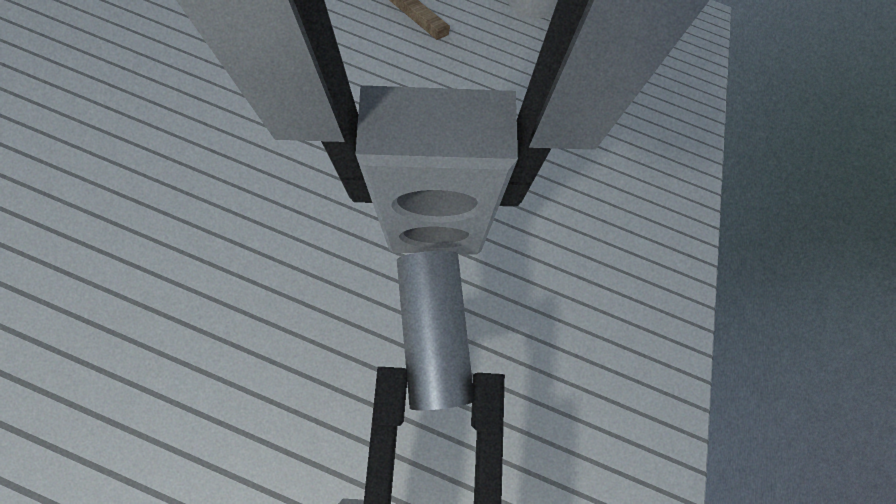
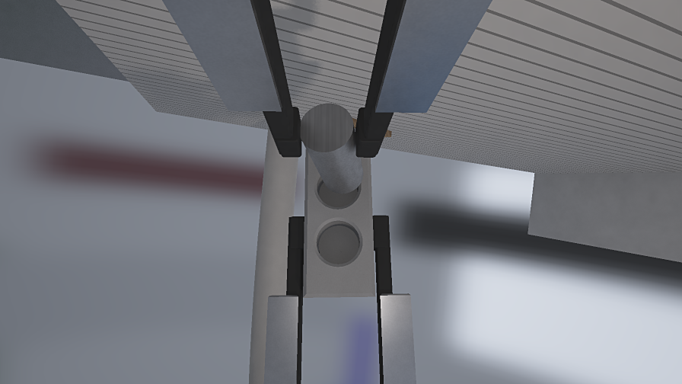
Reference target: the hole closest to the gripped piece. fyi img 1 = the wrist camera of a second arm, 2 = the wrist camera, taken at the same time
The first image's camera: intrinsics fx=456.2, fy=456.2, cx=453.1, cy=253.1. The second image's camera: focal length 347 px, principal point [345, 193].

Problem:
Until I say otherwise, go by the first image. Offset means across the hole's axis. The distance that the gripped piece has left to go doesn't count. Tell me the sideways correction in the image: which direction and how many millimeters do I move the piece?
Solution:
Right, 4 mm
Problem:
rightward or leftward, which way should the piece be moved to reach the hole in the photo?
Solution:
rightward
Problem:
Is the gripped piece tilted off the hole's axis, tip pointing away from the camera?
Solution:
no
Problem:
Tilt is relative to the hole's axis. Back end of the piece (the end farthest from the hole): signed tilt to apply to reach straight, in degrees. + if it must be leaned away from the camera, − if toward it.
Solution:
-4°
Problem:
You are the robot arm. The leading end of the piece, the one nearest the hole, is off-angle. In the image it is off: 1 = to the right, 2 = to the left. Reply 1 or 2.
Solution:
2
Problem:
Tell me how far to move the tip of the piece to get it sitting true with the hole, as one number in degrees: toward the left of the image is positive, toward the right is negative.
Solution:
-7°
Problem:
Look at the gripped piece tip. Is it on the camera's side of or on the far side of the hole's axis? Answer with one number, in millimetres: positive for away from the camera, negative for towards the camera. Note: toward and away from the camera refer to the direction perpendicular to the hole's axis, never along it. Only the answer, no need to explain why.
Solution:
6
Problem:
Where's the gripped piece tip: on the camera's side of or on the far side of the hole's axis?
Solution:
far side
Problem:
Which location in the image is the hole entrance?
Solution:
[436, 238]
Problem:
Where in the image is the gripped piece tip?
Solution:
[427, 257]
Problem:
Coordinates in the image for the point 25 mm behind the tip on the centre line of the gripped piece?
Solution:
[433, 314]
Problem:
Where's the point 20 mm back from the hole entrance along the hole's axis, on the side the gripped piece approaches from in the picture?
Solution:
[435, 283]
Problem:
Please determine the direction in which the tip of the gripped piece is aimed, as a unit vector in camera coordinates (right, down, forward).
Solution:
[-0.11, -0.98, 0.19]
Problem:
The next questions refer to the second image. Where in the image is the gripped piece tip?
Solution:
[342, 174]
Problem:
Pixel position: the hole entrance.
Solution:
[337, 186]
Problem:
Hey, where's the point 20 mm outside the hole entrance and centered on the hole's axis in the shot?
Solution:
[336, 177]
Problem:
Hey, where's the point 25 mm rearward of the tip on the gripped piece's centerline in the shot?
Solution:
[337, 158]
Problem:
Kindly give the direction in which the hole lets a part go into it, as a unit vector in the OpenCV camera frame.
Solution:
[0.00, 0.26, 0.96]
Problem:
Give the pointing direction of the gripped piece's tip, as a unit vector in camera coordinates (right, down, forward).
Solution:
[0.13, 0.32, 0.94]
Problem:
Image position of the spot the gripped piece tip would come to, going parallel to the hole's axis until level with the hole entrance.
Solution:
[343, 177]
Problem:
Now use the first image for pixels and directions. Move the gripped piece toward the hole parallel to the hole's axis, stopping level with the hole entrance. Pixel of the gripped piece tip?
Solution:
[427, 241]
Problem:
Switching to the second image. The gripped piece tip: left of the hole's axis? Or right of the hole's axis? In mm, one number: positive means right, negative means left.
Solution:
4
